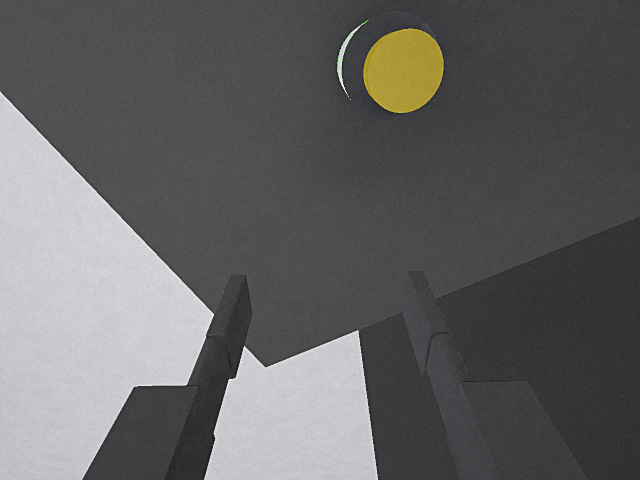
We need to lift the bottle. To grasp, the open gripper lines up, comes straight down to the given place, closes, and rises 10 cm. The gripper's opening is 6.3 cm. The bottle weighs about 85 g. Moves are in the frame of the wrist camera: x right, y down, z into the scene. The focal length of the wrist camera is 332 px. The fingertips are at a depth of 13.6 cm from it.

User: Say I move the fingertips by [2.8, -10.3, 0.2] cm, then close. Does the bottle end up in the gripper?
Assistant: Yes.
